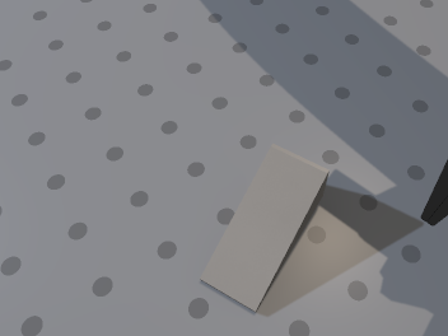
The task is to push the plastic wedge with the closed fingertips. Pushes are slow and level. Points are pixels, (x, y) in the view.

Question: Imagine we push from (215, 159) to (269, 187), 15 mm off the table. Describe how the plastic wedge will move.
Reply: It slides, and turns clockwise by about 20° (seen from above).
